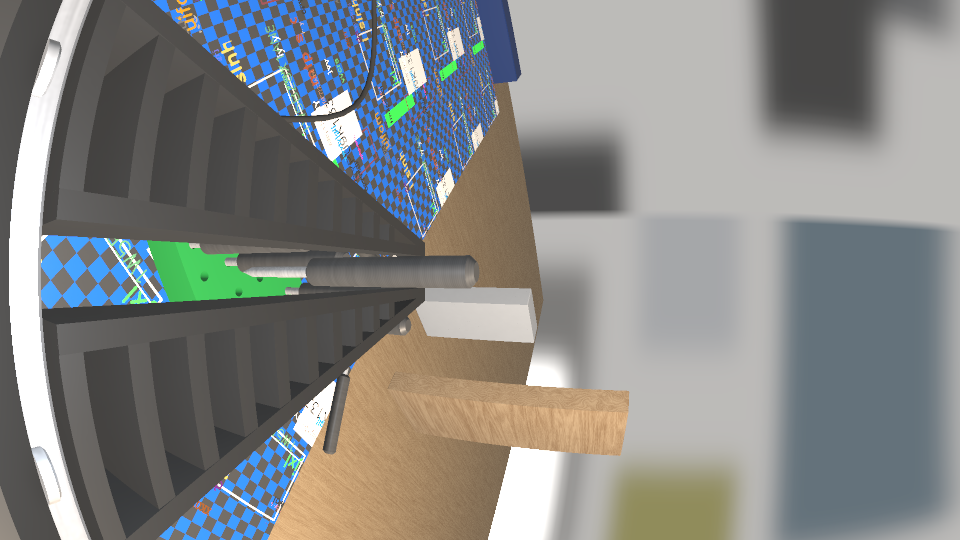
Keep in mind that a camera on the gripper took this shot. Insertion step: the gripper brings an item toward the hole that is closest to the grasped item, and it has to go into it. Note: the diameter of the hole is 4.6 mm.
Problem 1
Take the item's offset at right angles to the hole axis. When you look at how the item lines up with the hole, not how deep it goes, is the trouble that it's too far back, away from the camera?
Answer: Yes
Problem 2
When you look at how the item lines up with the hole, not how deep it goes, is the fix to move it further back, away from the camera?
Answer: No
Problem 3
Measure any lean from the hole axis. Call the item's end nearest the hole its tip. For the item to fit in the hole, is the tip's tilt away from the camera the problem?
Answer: No
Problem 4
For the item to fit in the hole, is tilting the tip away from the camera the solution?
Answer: Yes
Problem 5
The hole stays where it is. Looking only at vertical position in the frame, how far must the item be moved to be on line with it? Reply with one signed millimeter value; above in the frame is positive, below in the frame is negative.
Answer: -2 mm
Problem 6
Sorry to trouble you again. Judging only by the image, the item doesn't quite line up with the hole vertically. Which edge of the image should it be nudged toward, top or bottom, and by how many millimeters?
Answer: Bottom, 2 mm
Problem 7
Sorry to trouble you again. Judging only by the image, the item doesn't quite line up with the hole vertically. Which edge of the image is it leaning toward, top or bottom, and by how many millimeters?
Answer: Top, 2 mm
